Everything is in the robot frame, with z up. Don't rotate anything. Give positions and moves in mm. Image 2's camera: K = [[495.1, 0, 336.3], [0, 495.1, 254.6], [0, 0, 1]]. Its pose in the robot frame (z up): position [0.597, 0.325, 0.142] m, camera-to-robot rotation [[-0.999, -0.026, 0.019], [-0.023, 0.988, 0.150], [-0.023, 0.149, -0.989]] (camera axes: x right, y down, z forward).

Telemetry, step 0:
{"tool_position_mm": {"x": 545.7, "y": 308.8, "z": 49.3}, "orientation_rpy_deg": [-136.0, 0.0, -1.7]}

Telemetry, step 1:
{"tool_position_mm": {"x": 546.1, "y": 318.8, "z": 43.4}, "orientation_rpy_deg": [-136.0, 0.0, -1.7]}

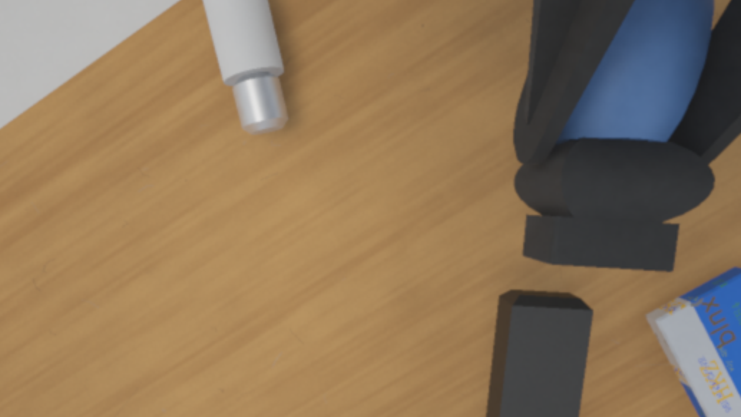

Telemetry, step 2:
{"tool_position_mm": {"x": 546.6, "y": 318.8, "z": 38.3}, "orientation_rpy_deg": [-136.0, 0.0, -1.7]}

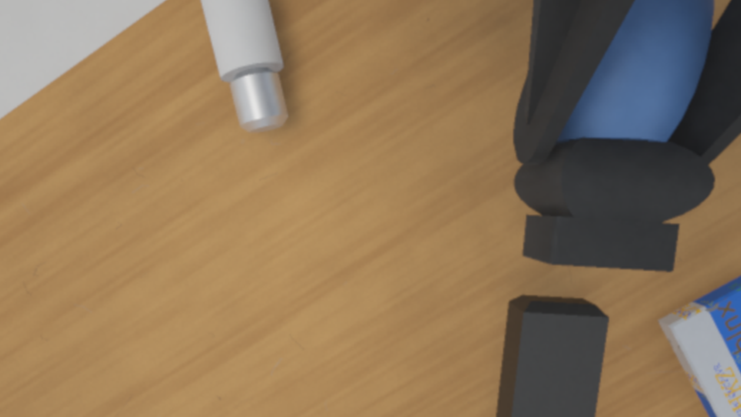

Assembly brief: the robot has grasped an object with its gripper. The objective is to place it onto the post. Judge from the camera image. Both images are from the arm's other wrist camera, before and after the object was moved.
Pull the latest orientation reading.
[-136.0, 0.0, -1.7]
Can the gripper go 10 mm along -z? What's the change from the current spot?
{"x": 0.0, "y": 0.0, "z": -10.0}
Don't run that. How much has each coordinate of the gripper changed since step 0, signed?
{"x": 0.9, "y": 10.0, "z": -11.0}
